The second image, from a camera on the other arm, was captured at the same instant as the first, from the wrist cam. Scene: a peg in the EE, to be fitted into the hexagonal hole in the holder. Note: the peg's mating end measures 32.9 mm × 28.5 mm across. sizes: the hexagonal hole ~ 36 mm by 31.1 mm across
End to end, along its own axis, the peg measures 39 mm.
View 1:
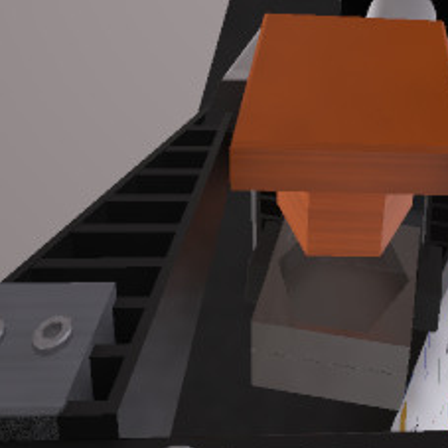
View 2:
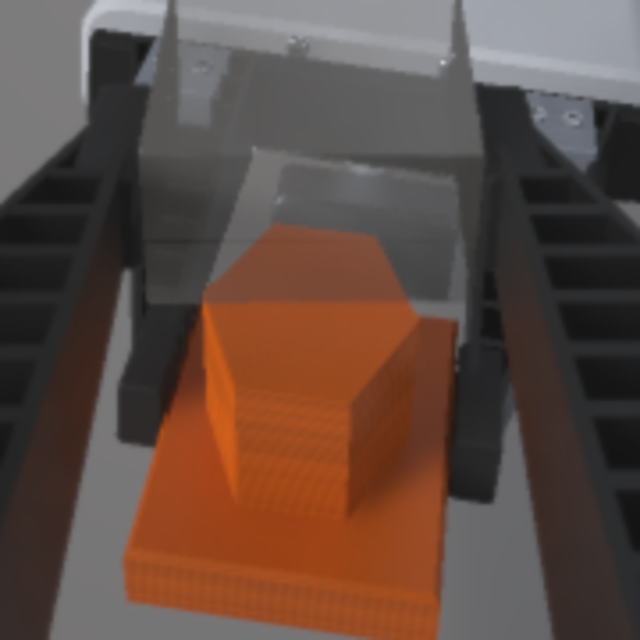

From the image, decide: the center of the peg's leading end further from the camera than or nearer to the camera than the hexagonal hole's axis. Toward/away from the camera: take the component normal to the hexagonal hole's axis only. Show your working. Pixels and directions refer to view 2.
Leading end at (309, 306), hexagonal hole at (312, 191)
Gap along the axis ≈ 29.6 mm
Pushed straight in, it lands at (313, 158)
Its miss has a component of 32.9 px further from the camera
Scale that way ≈ 5.64 px/mm
Offset = 32.9 / 5.64 = 5.8 mm
Answer: Further

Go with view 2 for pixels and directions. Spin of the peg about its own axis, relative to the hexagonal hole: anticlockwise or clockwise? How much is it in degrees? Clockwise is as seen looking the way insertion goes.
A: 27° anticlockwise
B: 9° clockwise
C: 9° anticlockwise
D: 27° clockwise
C
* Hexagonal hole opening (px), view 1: (343, 270)
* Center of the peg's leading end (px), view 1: (344, 204)
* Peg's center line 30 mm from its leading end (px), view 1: (351, 104)
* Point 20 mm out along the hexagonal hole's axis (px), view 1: (346, 214)
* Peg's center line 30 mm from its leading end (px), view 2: (307, 436)
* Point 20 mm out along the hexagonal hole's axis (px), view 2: (309, 295)
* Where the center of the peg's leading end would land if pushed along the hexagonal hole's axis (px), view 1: (339, 290)
